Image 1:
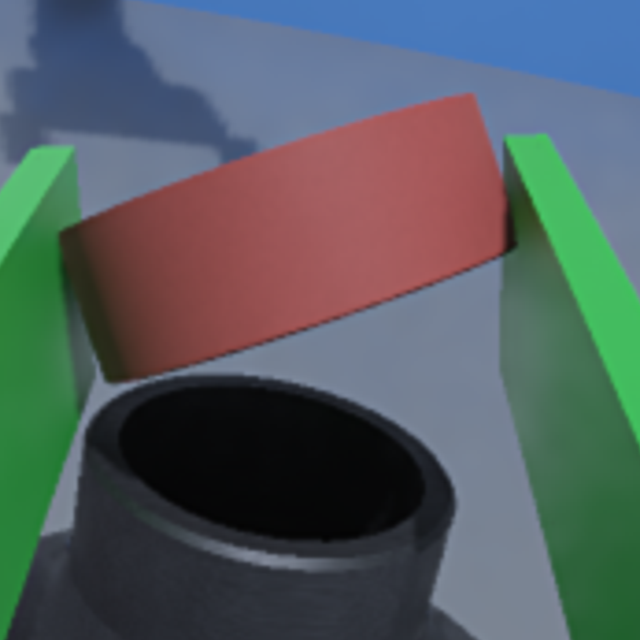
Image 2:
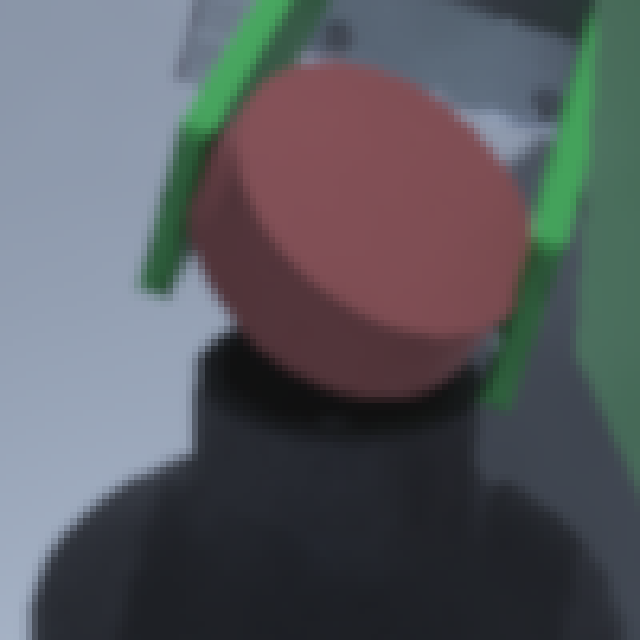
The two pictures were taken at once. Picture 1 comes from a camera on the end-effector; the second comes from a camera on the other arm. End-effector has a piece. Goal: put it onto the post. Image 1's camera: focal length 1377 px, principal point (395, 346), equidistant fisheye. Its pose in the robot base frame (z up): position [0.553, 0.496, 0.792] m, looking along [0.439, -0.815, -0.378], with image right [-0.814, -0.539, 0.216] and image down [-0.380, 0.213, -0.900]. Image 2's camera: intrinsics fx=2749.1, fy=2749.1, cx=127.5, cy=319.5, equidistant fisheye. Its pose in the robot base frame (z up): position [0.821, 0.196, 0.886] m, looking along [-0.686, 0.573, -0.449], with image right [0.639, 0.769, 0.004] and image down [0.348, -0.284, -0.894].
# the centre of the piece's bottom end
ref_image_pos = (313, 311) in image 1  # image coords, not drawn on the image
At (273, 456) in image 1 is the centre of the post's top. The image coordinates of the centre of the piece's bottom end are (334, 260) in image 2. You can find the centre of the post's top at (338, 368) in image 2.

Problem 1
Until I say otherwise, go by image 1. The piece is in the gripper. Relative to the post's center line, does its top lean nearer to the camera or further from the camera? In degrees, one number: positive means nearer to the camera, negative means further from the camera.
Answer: -18
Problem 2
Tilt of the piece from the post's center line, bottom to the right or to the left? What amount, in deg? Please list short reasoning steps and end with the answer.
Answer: Bottom at (313, 311)
10 mm back along its center line: (277, 202)
If it were straight, that would be at (336, 204)
The difference has a component of 58.9 px to the left
At about 11.6 px/mm, that's 58.9 / 11.6 = 5.1 mm
Its top leans asin(5.1 / 10) = 31° that way, so its bottom points to the right
Final answer: 31 deg right
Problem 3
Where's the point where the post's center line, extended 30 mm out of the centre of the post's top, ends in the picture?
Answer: (339, 141)
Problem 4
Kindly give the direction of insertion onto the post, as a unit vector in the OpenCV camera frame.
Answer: [-0.22, 0.90, 0.38]
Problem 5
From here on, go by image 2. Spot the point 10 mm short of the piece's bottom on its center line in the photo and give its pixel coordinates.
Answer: (374, 211)
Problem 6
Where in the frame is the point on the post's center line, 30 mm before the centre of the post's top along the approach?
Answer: (348, 137)
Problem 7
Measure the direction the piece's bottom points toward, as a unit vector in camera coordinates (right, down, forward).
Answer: [-0.41, 0.55, 0.73]
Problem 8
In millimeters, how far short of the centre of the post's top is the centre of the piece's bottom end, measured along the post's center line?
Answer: 14.4 mm
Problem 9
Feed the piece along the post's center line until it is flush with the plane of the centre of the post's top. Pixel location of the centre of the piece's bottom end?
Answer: (330, 369)
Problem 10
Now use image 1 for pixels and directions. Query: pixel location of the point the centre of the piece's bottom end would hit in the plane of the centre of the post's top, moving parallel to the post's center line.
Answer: (283, 455)
